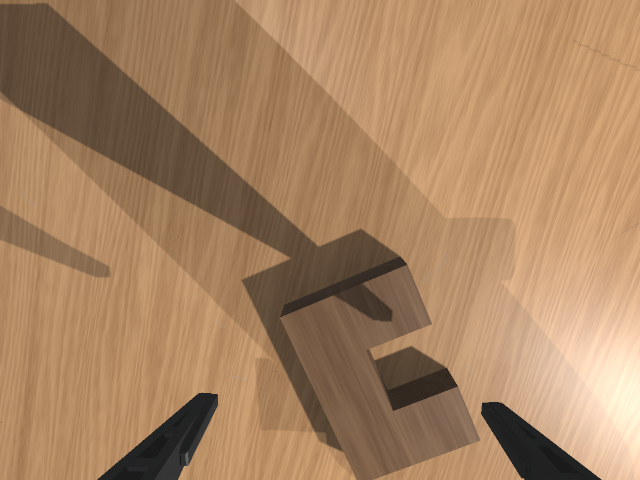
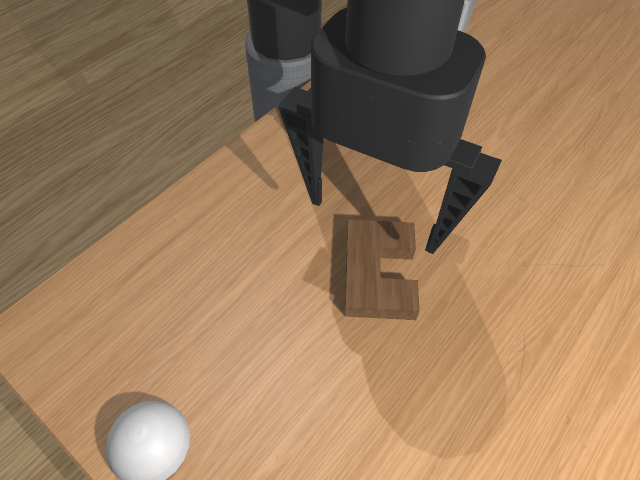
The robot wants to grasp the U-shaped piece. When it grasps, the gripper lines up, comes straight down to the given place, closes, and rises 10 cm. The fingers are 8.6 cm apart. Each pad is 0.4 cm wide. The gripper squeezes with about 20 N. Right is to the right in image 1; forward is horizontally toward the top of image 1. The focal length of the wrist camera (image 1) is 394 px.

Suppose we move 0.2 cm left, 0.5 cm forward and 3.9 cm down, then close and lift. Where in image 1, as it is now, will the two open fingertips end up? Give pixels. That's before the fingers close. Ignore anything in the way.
[237, 336] and [441, 342]

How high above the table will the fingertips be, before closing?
0.6 cm

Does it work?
Yes
